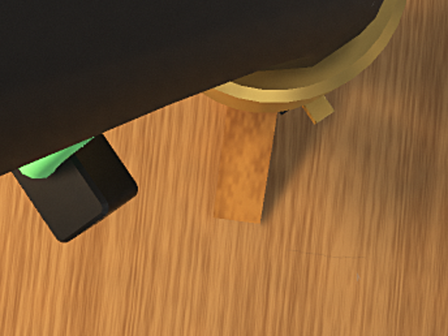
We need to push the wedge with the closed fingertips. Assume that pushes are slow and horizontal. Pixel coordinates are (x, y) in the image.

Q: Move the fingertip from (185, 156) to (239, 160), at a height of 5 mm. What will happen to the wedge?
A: It slides, and turns counterclockwise by about 25° (seen from above).
